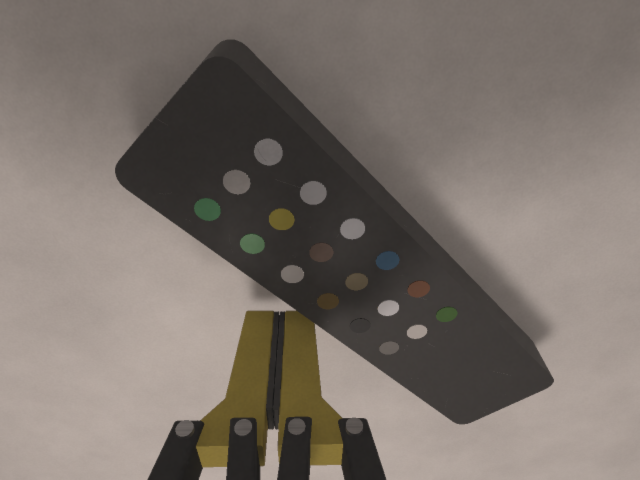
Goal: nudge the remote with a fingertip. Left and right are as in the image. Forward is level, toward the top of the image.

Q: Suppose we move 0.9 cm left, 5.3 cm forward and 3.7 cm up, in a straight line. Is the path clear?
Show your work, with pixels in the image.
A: Path of the gripper's tip: [280, 321] to [216, 281]
Height above the table: 1.0 cm to 4.8 cm
After 0.3 cm, a finger hits the remote at [313, 322].
Answer: No
